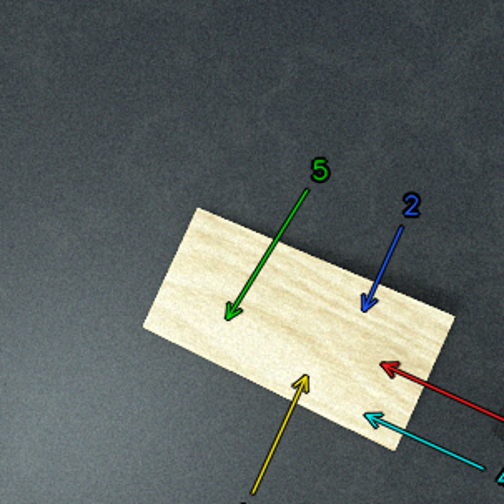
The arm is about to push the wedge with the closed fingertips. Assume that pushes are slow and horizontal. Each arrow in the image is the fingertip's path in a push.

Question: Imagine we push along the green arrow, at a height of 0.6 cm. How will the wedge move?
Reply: It slides, and turns counterclockwise by about 35° (seen from above).
